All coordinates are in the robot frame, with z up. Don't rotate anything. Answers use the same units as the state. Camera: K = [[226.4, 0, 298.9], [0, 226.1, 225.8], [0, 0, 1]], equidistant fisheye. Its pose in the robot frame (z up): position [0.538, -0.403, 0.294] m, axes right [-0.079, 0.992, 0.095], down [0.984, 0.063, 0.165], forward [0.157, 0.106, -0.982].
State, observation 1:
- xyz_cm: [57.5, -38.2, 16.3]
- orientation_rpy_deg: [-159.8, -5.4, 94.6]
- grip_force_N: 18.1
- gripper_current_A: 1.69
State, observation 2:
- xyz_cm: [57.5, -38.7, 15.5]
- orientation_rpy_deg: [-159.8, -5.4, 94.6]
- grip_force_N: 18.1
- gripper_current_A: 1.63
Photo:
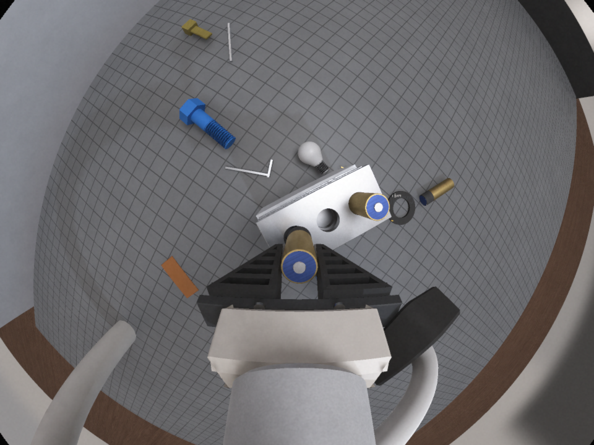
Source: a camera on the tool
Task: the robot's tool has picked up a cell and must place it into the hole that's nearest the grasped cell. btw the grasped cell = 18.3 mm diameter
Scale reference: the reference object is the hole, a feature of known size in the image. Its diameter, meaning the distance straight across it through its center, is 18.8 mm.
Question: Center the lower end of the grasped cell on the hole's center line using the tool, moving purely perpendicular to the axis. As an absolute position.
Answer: [57.6, -39.0, 15.5]
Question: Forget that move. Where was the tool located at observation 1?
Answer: [57.5, -38.2, 16.3]
